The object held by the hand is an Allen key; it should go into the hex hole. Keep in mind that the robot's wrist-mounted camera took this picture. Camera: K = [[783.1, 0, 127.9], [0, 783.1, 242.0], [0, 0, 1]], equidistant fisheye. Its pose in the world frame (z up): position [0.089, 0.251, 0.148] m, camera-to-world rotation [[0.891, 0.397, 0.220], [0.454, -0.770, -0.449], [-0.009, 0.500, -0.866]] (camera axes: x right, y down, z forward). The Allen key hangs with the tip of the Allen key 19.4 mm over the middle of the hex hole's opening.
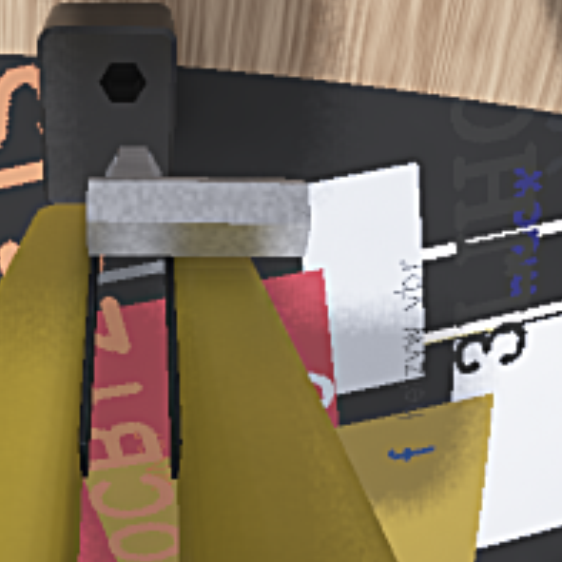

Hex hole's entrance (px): (122, 82)
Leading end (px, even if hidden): (133, 169)
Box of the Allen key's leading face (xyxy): [112, 150, 154, 188]
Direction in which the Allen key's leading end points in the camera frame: [0.01, -0.18, 0.98]
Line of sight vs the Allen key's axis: 5 degrees
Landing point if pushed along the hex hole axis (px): (134, 123)
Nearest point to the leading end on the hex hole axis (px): (120, 123)
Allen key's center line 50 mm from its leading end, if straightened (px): (132, 384)
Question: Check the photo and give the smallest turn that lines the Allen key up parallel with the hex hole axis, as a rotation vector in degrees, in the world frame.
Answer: [17, 9, 0]
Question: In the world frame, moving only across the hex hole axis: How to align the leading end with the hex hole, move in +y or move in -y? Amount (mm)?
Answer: +y, 5.8 mm
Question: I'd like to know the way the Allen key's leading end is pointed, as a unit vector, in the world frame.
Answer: [0.15, -0.29, -0.94]
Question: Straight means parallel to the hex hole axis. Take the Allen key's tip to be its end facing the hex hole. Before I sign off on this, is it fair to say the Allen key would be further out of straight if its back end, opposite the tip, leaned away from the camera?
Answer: No
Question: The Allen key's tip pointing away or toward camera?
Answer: away
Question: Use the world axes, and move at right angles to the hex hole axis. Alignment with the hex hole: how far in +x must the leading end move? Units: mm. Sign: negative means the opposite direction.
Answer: -5.1
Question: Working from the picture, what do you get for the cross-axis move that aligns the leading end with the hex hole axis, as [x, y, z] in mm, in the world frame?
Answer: [-5.1, 5.8, 0.0]
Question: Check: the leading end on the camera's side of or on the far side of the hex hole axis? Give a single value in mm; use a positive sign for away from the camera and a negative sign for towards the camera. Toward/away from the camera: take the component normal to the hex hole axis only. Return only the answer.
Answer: 7.5
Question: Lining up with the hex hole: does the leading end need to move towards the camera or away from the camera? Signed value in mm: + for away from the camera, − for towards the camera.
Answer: -7.5
